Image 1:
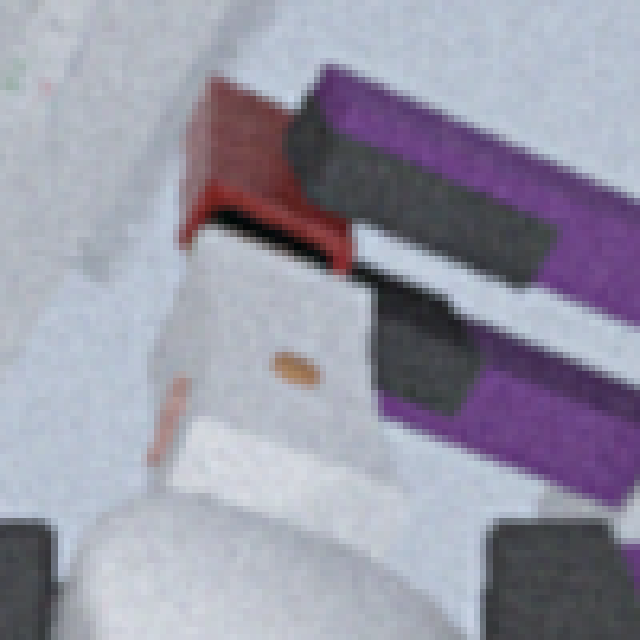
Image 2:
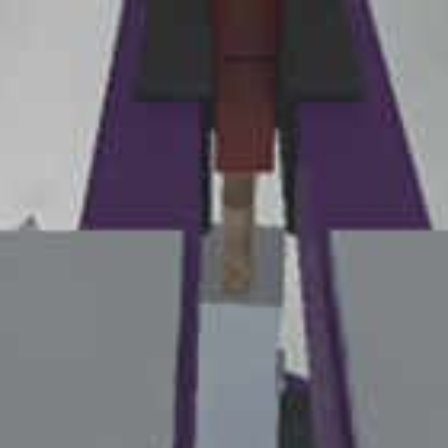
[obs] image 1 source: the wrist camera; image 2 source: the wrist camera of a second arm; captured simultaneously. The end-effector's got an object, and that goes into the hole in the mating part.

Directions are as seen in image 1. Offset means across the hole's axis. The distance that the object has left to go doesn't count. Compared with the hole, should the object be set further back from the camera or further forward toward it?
Further back
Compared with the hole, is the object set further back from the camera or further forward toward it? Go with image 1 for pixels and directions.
Further forward
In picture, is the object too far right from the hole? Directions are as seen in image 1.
No
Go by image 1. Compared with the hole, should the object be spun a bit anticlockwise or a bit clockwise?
clockwise
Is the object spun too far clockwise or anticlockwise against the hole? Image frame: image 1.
anticlockwise
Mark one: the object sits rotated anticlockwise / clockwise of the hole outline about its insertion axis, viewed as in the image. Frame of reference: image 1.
anticlockwise
